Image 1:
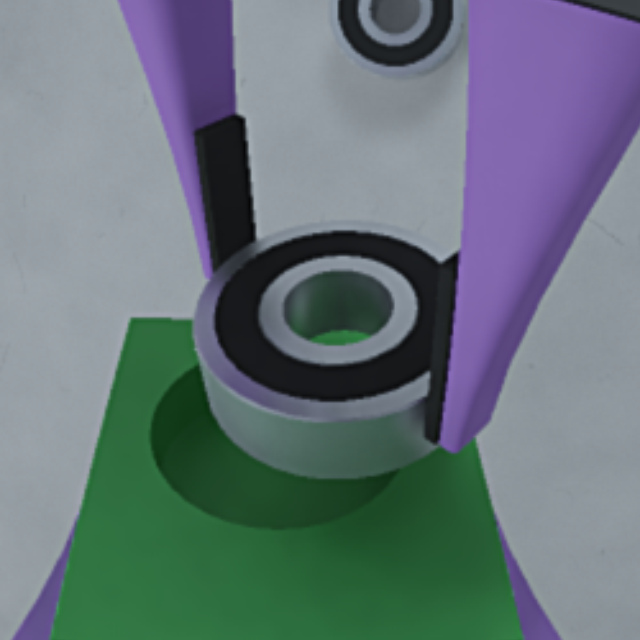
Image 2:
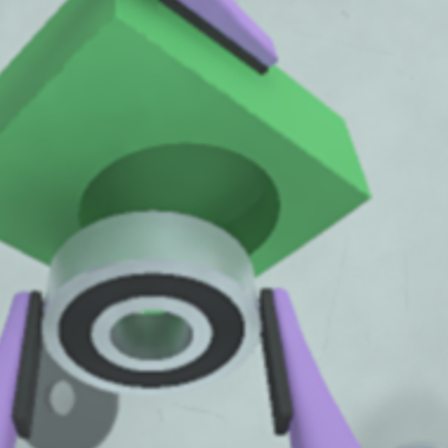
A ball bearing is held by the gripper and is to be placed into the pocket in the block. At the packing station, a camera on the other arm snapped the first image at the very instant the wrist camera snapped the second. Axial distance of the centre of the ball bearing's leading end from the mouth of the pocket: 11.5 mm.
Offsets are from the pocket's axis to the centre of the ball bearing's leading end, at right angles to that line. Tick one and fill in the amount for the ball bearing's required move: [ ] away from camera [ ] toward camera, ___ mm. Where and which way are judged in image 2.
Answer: Toward camera, 6.5 mm
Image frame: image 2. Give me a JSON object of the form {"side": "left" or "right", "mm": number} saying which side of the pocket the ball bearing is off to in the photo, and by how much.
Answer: {"side": "left", "mm": 5.9}
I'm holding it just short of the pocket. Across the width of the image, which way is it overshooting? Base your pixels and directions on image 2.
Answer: To the left.
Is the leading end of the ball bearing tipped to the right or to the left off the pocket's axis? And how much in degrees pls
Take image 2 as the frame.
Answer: 0°
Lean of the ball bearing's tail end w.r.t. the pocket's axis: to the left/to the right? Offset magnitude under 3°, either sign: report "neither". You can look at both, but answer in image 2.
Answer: neither
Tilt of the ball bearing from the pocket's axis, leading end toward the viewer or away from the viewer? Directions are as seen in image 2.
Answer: away
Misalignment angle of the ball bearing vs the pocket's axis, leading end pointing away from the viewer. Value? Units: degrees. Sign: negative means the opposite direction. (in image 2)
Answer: 7
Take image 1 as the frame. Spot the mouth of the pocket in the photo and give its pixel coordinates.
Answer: [278, 425]
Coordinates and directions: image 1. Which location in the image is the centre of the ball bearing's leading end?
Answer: [341, 366]
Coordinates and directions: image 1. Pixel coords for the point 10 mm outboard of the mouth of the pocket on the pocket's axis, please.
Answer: [278, 376]
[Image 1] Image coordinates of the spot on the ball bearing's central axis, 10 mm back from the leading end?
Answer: [338, 314]
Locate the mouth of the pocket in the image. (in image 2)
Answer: [179, 217]
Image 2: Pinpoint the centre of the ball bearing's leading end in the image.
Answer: [151, 288]
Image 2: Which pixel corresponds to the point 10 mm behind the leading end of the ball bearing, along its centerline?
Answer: [151, 329]
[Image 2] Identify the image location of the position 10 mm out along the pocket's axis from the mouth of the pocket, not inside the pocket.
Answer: [182, 259]
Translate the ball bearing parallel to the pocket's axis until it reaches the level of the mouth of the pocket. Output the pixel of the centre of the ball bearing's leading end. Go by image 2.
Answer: [150, 241]
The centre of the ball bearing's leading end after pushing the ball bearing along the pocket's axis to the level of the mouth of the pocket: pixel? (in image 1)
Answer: [338, 424]
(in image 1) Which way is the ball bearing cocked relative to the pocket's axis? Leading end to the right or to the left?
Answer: right
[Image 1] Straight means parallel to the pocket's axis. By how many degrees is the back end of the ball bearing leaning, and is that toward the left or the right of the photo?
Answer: 5°, toward the left.
